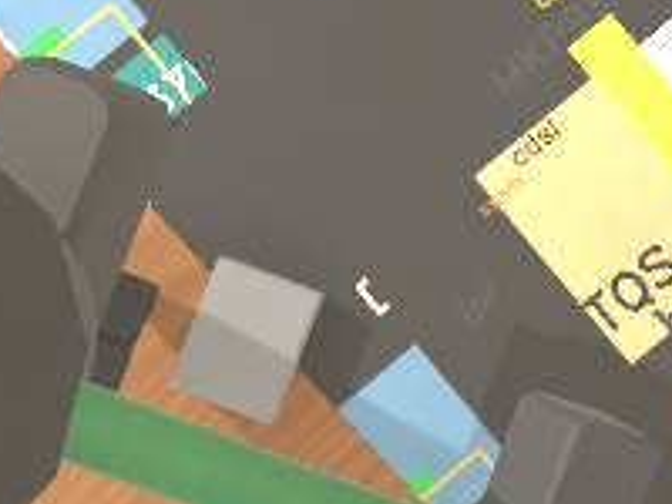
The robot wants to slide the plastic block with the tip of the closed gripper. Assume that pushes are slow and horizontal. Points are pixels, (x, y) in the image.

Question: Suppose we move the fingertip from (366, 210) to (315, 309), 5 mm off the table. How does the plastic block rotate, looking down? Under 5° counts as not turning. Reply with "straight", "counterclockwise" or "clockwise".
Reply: clockwise
